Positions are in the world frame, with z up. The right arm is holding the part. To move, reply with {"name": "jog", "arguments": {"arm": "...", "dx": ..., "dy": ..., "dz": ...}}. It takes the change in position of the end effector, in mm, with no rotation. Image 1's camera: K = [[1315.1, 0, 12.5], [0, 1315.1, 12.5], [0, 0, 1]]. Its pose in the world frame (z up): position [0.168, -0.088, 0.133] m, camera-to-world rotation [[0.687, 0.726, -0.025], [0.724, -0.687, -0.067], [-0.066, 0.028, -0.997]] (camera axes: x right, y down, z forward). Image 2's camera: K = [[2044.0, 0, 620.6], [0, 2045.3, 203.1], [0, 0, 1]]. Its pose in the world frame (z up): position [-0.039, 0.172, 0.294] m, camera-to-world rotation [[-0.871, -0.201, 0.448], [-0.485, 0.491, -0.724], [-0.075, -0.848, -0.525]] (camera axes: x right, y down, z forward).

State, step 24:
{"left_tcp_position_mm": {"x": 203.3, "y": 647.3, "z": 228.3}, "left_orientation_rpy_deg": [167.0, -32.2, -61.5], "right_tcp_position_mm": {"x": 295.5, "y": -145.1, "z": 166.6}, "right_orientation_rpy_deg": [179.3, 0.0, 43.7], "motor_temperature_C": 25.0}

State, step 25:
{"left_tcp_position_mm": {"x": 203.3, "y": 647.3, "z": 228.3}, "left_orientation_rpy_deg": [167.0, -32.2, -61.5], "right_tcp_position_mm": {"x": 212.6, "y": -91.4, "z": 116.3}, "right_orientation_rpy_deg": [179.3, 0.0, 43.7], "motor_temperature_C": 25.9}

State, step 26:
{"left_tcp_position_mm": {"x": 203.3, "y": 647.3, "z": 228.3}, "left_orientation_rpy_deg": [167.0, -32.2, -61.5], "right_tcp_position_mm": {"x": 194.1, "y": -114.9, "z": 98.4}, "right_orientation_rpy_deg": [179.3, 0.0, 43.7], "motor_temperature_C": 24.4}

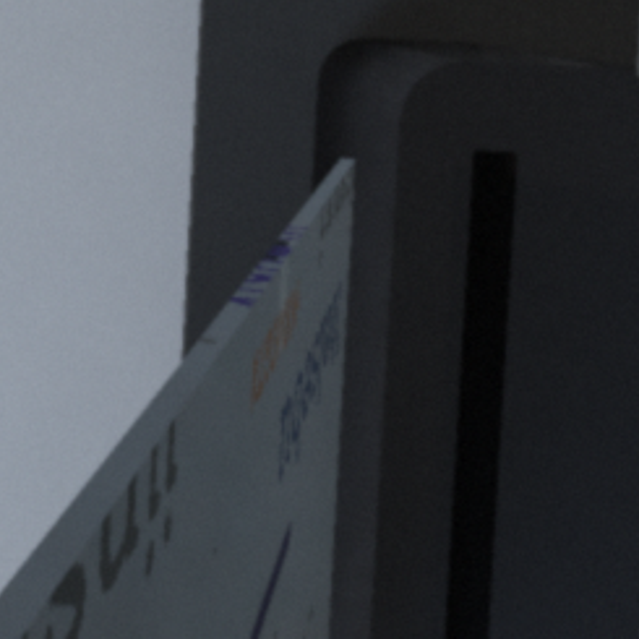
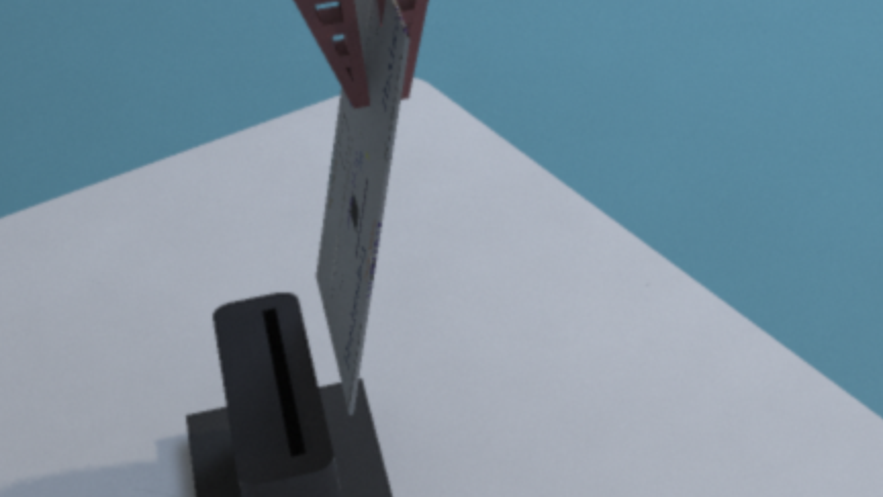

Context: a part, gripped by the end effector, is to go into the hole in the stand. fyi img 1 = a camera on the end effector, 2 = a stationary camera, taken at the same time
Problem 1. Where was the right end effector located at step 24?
{"x": 295.5, "y": -145.1, "z": 166.6}
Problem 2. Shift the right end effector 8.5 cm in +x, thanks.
{"name": "jog", "arguments": {"arm": "right", "dx": 85.0, "dy": 0.0, "dz": 0.0}}
